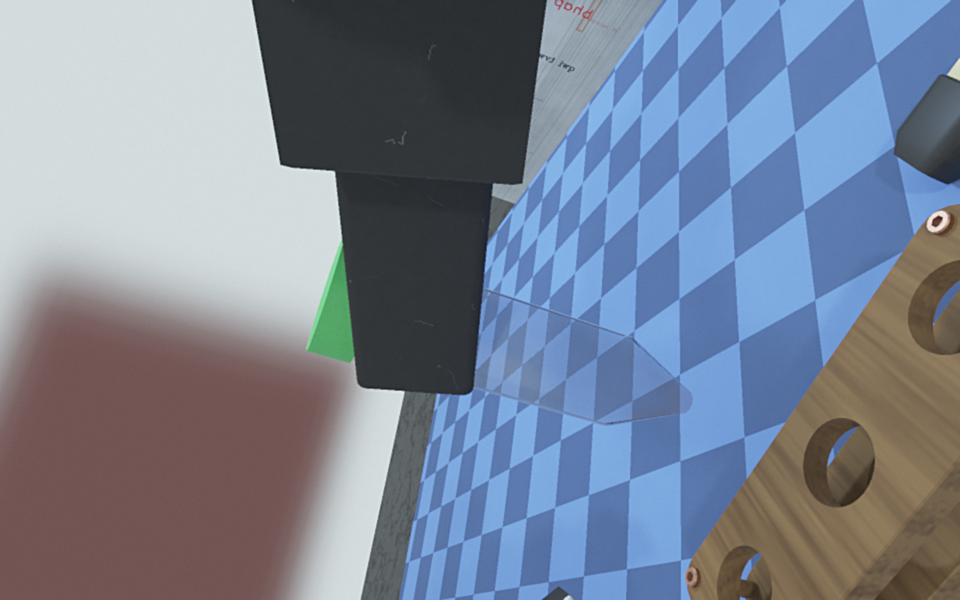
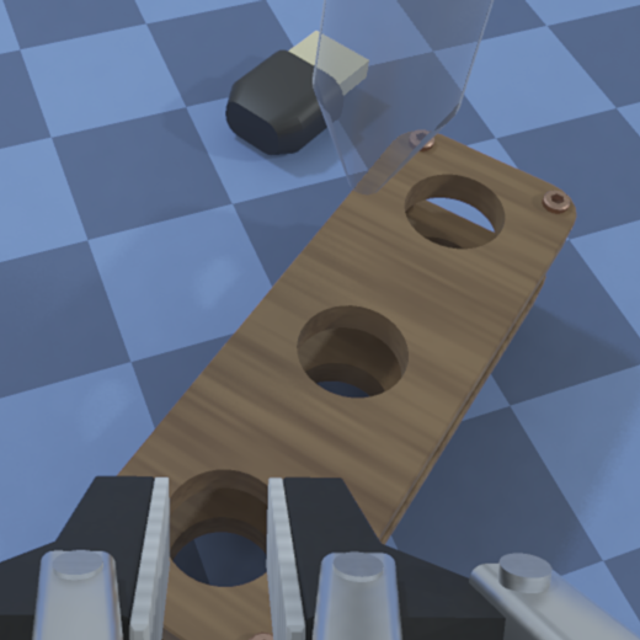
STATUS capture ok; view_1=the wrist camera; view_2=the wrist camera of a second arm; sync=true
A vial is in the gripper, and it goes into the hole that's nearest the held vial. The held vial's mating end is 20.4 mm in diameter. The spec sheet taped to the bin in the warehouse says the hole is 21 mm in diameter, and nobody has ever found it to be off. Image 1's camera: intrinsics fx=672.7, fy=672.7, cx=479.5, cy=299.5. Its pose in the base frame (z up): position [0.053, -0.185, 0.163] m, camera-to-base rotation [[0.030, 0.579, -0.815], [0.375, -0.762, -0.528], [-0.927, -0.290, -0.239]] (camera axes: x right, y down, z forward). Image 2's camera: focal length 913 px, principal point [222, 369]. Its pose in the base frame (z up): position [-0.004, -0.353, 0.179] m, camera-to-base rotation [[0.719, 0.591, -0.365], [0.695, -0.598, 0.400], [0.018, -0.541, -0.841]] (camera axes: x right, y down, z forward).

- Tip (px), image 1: [685, 402]
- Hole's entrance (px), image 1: [836, 461]
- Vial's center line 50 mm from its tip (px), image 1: [482, 338]
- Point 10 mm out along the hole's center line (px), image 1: [802, 451]
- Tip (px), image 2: [365, 182]
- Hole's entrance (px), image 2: [352, 350]
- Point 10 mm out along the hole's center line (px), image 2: [360, 318]
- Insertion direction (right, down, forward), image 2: [-0.02, 0.54, 0.84]
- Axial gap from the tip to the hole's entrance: 40 mm
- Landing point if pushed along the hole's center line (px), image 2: [333, 333]
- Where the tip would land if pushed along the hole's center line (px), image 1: [828, 444]
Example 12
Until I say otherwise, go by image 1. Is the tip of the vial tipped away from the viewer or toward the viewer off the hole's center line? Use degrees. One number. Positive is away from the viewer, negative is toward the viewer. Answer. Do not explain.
1
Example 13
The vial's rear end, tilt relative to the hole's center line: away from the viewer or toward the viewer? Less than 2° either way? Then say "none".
none
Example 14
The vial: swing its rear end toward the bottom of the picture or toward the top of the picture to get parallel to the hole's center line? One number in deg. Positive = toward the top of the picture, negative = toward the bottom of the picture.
-1
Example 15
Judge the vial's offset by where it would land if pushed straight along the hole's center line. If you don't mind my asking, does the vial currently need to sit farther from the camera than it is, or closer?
closer
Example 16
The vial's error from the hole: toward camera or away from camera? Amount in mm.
Away from camera, 4 mm.
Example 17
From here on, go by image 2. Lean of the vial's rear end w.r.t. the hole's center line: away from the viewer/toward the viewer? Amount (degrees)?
Away, 1°
